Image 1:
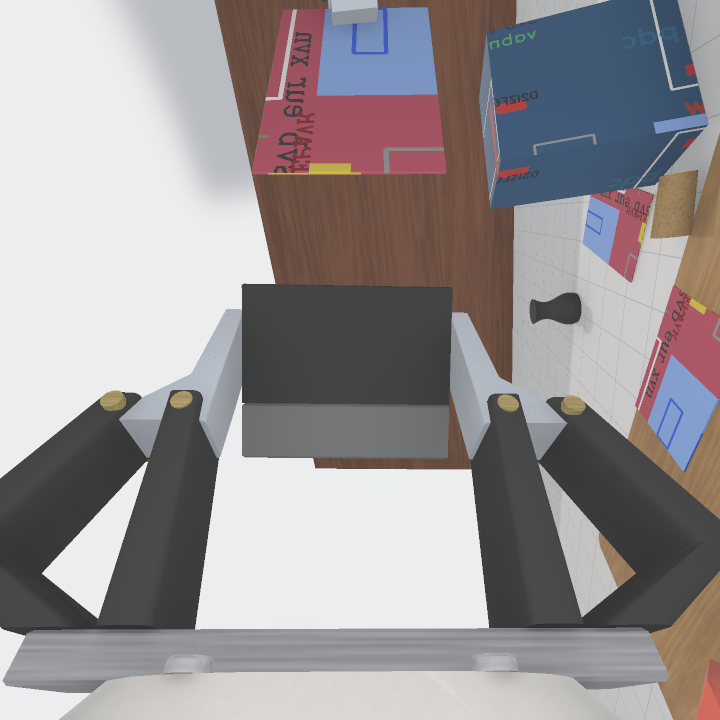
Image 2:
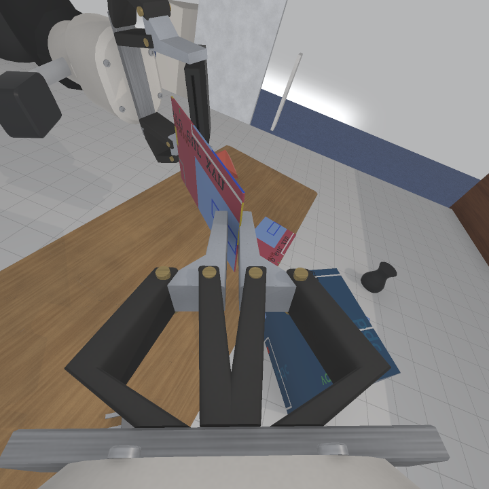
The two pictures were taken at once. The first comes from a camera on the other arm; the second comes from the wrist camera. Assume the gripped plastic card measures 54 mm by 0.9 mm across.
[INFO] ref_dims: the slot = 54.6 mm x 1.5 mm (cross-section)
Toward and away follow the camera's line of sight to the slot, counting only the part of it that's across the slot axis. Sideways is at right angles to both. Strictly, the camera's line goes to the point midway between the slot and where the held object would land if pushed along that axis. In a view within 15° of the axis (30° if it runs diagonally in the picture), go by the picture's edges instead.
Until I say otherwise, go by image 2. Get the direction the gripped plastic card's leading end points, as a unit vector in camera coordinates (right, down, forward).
[-0.45, -0.72, 0.52]
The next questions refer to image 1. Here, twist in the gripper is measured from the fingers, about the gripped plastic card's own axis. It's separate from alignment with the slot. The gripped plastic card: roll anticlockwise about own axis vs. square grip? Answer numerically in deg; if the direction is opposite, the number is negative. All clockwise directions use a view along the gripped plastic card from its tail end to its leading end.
-3
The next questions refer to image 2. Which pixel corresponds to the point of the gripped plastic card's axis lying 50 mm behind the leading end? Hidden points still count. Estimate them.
(207, 191)
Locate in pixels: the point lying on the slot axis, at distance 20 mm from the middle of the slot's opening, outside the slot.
(193, 135)
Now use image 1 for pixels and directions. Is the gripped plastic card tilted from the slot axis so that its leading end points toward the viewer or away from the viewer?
Toward
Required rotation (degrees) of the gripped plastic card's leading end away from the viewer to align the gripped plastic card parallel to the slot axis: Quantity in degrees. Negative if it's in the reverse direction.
27
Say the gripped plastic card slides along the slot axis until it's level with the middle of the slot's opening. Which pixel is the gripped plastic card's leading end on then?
(346, 282)
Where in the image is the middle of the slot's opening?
(347, 287)
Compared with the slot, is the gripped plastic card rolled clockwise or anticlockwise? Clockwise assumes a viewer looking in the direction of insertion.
Clockwise
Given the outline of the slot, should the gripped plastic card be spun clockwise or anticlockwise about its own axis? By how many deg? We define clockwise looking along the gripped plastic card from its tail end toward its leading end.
Anticlockwise, 3°
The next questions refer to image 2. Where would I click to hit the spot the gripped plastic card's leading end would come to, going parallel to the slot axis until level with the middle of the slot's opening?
(183, 119)
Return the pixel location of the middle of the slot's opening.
(197, 120)
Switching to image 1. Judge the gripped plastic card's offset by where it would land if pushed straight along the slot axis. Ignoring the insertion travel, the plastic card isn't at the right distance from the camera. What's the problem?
It's too close to the camera.
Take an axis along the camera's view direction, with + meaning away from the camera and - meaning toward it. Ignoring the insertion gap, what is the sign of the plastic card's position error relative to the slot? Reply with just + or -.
-
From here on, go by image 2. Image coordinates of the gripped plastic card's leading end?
(177, 142)
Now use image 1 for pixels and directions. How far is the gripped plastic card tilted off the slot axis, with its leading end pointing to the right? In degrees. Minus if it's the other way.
-1
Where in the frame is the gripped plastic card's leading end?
(348, 173)
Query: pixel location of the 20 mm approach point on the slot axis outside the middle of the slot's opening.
(348, 221)
